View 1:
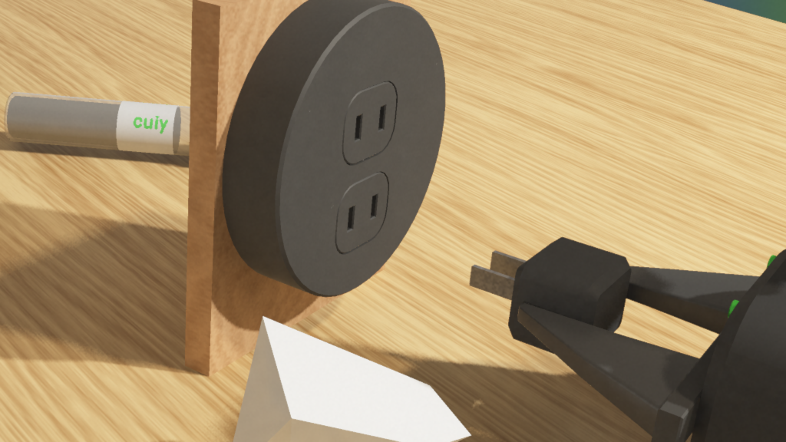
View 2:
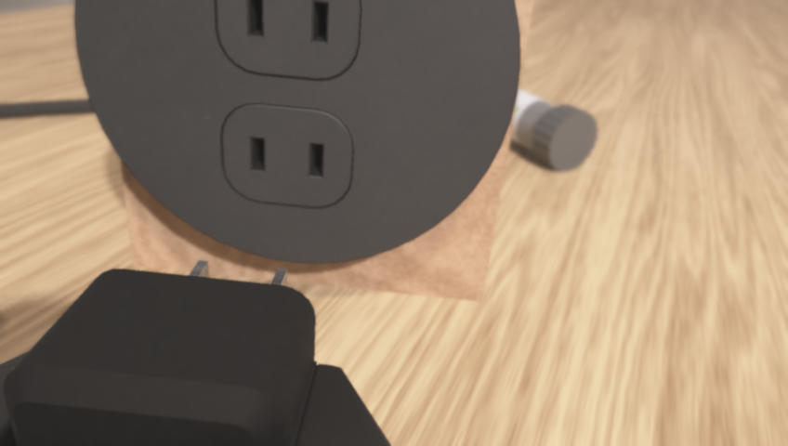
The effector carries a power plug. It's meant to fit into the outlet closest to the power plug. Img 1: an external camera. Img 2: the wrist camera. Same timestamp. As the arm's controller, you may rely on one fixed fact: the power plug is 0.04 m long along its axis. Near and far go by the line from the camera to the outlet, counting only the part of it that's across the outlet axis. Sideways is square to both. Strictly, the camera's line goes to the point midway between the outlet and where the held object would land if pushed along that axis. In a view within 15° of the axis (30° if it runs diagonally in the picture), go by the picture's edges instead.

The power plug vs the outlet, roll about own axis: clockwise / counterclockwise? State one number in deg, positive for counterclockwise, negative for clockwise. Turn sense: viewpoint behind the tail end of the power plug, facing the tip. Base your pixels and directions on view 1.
0
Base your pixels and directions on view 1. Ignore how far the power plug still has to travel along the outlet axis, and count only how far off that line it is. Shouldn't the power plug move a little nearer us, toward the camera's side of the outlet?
Yes
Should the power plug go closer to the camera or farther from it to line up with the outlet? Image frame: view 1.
Closer
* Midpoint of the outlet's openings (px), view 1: (362, 212)
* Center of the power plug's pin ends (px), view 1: (481, 267)
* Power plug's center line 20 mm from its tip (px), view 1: (543, 288)
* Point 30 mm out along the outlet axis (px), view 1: (448, 241)
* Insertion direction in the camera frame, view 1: [-0.84, -0.28, 0.46]
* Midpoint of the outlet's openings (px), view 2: (286, 158)
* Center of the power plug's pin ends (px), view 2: (244, 280)
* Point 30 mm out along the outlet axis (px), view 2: (249, 219)
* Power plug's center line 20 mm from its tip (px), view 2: (203, 358)
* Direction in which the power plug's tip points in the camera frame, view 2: [0.06, -0.45, 0.89]
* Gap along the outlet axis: 4.1 cm
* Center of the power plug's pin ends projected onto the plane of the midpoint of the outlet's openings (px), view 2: (294, 181)
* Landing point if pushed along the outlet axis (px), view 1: (364, 227)
